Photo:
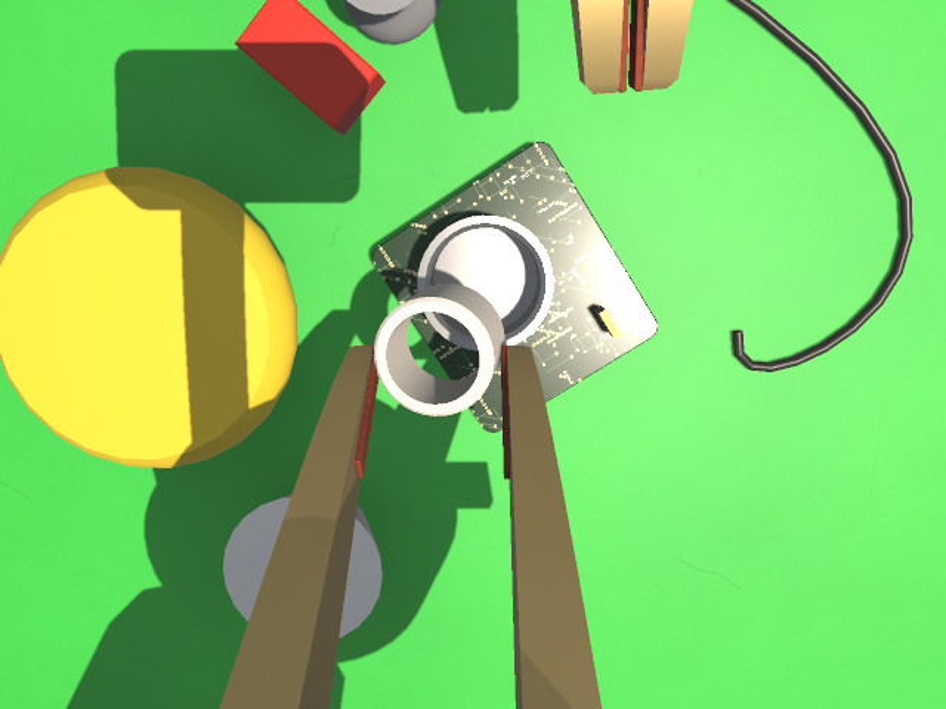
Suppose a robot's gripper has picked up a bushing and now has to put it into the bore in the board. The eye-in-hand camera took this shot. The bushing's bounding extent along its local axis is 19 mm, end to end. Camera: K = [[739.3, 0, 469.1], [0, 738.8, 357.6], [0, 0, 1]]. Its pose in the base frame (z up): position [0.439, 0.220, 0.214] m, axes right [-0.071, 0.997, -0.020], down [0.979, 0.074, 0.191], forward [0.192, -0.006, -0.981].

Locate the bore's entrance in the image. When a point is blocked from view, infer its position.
(485, 284)

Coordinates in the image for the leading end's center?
(449, 338)

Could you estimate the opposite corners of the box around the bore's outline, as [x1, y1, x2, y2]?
[430, 228, 540, 339]

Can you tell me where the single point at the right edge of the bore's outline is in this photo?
(541, 284)

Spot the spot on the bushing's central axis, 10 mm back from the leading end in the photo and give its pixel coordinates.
(440, 348)

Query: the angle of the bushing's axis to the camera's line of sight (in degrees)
18

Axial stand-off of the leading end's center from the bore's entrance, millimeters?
Hard to tell when looking along the axis: probably 0 to 20 mm. A side view would settle it.

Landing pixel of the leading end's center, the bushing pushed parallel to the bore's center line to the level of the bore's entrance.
(451, 332)

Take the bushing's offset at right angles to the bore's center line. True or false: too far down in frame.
True

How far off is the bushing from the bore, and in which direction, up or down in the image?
13 mm down

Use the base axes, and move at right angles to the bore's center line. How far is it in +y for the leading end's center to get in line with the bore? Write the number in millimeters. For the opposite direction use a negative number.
8

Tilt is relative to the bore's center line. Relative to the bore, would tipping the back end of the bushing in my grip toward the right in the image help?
Yes

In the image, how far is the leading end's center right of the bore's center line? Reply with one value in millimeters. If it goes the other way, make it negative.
-9

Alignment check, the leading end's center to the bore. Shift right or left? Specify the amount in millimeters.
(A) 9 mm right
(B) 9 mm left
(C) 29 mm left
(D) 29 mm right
A

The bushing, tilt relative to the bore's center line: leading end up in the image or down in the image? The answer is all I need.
Up

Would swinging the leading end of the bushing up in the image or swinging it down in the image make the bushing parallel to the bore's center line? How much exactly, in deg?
4° down

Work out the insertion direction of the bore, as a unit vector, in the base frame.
[0.00, 0.00, -1.00]

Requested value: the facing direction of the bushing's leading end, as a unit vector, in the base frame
[-0.08, 0.15, -0.99]

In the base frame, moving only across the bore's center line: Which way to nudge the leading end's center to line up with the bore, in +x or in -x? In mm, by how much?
13 mm -x
